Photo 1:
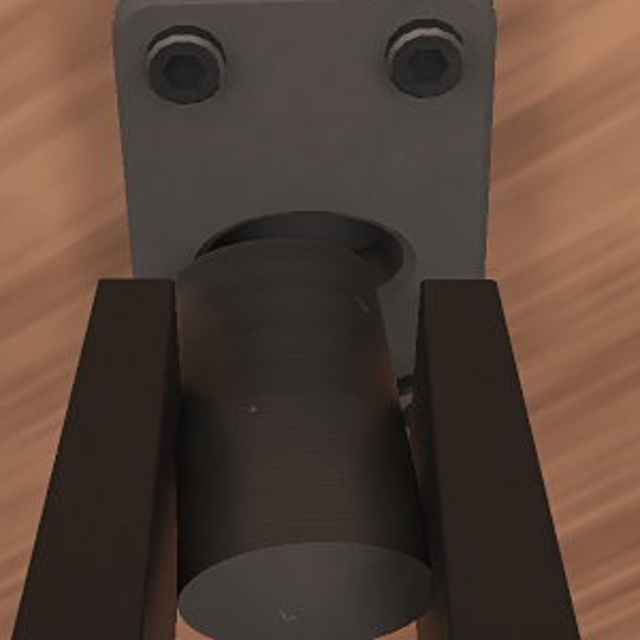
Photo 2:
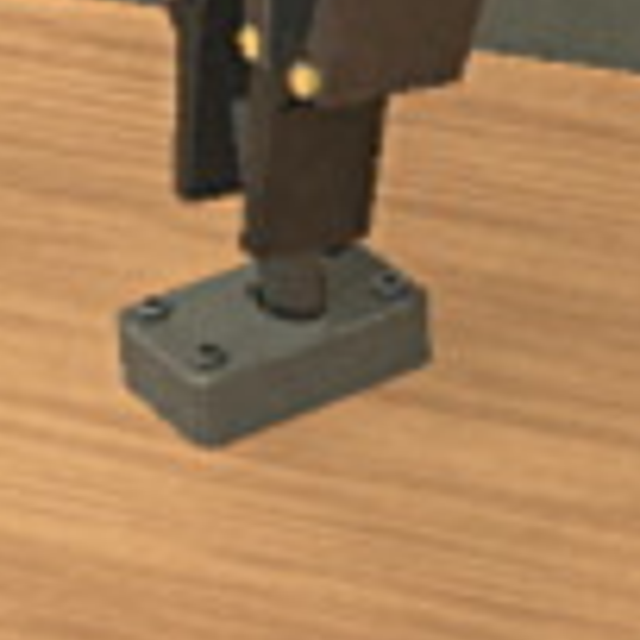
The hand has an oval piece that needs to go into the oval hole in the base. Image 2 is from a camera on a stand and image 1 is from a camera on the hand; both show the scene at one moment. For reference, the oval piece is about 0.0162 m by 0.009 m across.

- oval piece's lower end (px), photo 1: (274, 285)
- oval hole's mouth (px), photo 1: (305, 266)
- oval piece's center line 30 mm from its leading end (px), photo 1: (305, 563)
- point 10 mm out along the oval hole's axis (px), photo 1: (308, 347)
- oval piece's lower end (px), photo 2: (293, 291)
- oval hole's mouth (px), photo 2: (286, 297)
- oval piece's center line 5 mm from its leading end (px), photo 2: (289, 265)
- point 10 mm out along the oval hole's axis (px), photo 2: (282, 245)
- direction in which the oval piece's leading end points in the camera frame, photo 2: [0.11, 0.90, 0.42]
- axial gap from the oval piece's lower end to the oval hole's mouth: 0.23 cm
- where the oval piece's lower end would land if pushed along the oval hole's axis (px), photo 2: (294, 303)
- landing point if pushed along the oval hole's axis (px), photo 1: (274, 267)
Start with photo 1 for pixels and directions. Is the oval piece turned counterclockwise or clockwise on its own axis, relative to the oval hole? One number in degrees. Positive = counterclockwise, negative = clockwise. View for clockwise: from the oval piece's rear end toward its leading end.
-1.3
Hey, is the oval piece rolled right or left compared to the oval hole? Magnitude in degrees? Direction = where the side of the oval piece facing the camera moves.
right, 1.3°
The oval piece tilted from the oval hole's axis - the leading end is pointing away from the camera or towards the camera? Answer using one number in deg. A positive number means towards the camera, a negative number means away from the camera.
-2.8
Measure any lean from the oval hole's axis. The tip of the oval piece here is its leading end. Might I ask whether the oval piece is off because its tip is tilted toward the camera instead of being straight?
No
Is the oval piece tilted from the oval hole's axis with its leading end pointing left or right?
left
